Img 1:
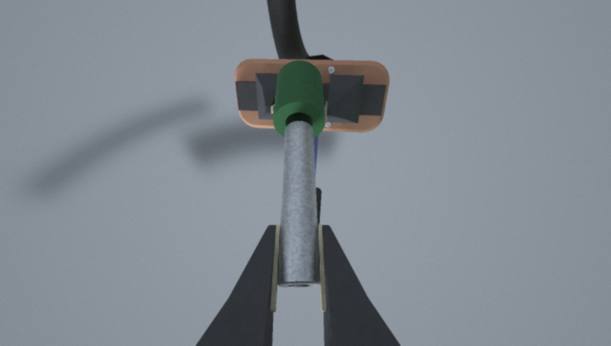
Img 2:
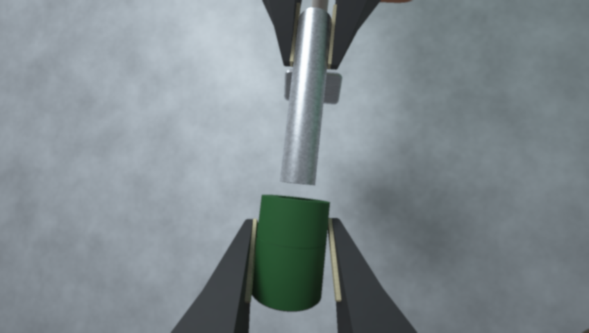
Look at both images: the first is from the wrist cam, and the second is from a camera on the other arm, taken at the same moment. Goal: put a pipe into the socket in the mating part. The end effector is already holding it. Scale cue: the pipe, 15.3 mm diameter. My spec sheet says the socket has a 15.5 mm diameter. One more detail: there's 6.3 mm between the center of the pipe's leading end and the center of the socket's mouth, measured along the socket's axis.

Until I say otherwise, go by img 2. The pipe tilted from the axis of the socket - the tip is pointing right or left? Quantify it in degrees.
0°
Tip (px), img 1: (299, 131)
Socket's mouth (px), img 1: (299, 123)
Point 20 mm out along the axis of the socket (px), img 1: (299, 151)
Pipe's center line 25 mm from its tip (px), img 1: (299, 169)
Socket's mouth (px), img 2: (295, 198)
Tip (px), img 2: (297, 183)
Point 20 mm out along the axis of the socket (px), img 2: (300, 152)
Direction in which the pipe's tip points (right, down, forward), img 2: [-0.11, 0.99, -0.09]
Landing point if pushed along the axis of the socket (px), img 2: (295, 198)
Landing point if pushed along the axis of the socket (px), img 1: (299, 123)
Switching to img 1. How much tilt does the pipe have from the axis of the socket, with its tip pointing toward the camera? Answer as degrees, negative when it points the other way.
0
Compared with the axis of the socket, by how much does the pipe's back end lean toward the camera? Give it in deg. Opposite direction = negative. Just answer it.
0
